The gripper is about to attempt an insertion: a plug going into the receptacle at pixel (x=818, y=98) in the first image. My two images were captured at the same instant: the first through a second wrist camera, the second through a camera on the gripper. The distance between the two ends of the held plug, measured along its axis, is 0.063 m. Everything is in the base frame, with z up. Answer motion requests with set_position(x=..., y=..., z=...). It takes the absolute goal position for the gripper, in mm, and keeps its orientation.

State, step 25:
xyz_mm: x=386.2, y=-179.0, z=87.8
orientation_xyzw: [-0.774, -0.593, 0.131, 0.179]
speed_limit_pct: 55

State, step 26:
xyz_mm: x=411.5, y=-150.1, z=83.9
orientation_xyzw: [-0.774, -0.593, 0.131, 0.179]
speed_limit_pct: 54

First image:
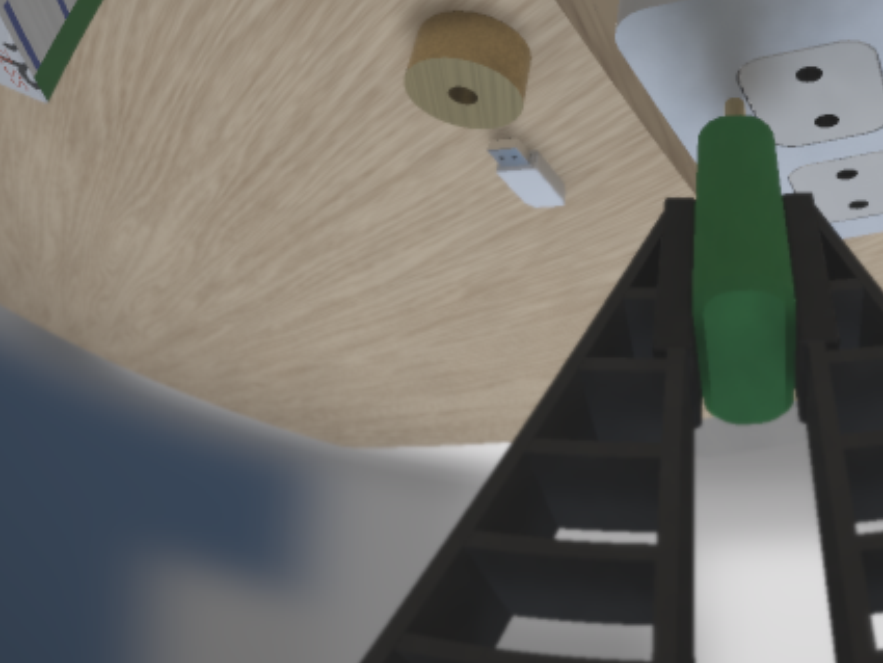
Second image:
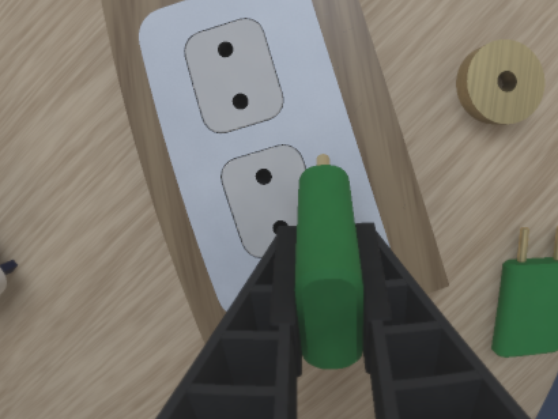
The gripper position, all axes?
x=411.5, y=-150.1, z=83.9
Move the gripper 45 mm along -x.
set_position(x=366.5, y=-150.1, z=83.9)
